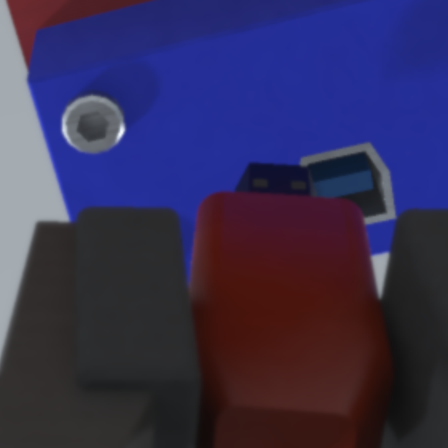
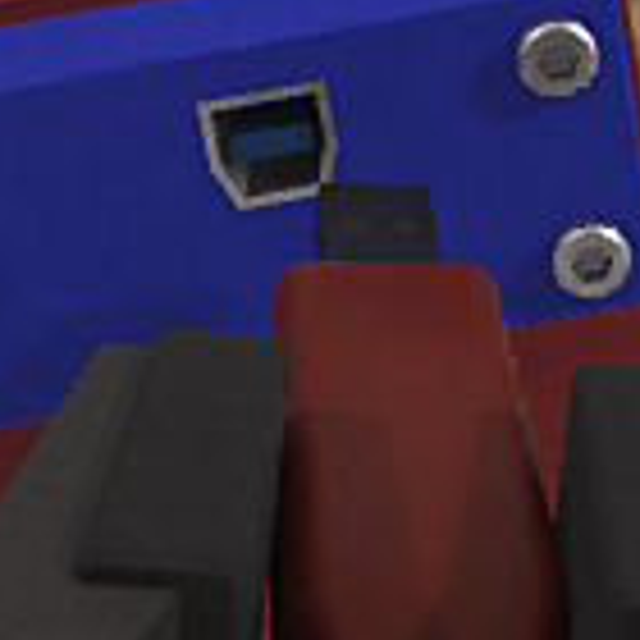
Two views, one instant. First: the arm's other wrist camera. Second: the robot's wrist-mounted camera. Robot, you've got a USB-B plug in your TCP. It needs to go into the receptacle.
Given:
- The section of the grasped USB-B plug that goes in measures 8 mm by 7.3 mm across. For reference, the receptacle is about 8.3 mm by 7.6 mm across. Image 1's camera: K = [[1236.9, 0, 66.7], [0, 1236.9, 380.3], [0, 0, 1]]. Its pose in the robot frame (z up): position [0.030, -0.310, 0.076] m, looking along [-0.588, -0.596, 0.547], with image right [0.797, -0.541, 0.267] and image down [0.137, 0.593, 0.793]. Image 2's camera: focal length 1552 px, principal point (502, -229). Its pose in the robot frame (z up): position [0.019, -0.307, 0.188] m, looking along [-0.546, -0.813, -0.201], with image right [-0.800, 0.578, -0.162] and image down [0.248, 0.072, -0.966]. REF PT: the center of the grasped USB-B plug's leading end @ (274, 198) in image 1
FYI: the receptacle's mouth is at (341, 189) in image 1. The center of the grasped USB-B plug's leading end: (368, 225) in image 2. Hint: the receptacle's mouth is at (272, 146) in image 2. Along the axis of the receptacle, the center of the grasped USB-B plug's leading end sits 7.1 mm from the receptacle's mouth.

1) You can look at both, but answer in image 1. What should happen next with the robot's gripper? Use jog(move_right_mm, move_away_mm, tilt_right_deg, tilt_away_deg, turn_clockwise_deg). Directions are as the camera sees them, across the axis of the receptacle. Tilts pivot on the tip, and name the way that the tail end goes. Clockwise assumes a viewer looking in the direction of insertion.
jog(6.6, 4.8, 3, 7, -16)
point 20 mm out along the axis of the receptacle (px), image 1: (371, 289)
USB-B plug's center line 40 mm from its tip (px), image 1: (281, 408)
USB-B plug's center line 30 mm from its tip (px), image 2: (405, 529)
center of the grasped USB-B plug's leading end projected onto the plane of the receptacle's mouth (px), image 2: (369, 182)
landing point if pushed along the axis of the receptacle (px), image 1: (268, 166)

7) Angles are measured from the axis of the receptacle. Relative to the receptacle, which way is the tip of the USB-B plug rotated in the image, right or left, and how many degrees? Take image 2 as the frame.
Left, 5 degrees

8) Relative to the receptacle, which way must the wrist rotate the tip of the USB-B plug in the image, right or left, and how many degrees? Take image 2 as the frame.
Right, 5 degrees
